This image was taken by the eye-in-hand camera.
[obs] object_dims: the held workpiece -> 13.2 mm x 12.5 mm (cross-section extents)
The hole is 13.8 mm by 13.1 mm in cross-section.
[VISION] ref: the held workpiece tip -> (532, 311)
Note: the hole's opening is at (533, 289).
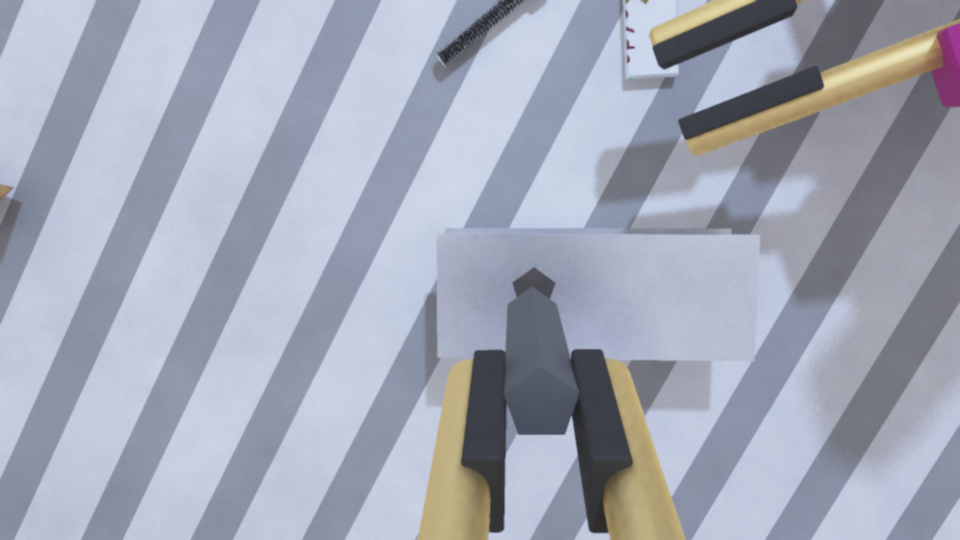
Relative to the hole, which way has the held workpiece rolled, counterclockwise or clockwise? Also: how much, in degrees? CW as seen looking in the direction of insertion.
Counterclockwise, 1 deg
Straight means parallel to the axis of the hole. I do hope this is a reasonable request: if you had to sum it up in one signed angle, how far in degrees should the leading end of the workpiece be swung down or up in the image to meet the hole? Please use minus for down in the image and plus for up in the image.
-3°
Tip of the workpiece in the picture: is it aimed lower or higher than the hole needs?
higher
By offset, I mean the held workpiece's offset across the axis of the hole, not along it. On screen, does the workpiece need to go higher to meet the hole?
Yes
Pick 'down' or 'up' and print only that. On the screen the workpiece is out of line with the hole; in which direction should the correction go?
up
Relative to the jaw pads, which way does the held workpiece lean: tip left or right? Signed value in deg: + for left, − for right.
0
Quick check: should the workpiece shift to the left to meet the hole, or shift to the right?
It should shift to the right.
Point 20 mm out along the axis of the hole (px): (536, 300)
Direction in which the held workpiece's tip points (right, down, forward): [0.05, -0.17, 0.98]
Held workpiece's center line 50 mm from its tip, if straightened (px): (539, 357)
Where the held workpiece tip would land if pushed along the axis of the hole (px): (529, 293)
